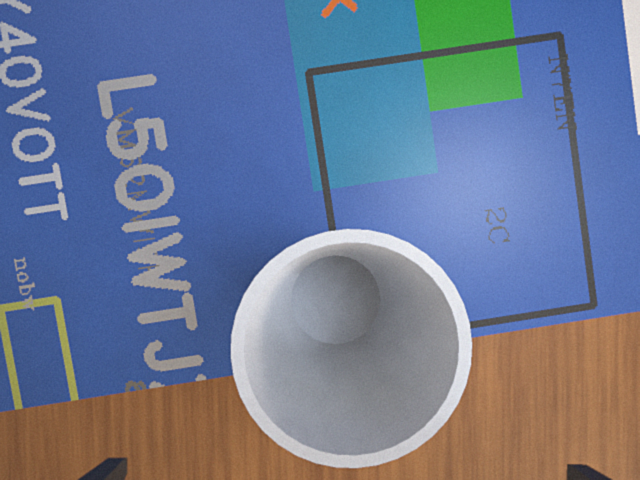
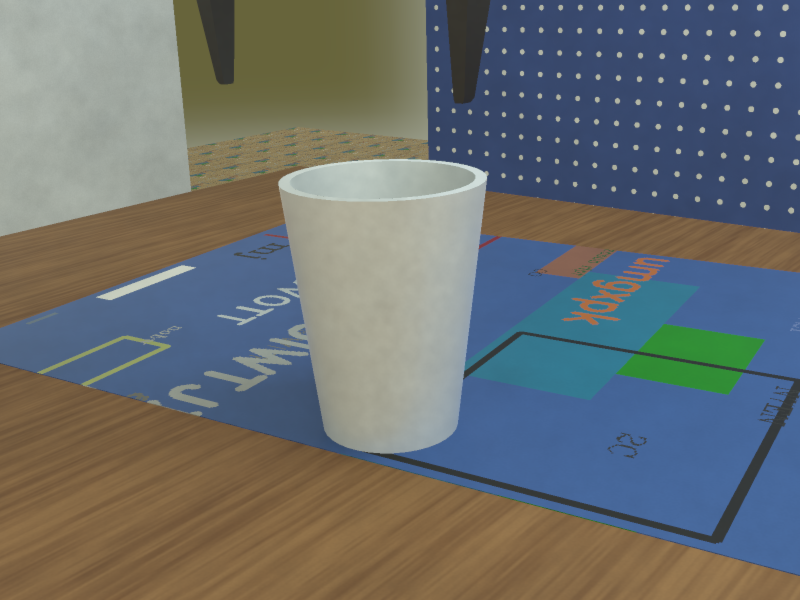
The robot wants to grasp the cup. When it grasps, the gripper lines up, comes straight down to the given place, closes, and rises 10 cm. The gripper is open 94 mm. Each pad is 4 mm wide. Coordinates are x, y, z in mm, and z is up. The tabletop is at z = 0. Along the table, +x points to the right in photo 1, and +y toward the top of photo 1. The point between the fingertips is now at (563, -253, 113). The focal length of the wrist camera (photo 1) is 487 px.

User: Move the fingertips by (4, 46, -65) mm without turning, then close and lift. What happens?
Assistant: It slips out as the fingers close.

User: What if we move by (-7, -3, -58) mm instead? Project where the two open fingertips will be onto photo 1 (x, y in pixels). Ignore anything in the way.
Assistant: (171, 386) and (454, 391)

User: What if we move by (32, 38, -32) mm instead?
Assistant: (286, 270) and (622, 278)
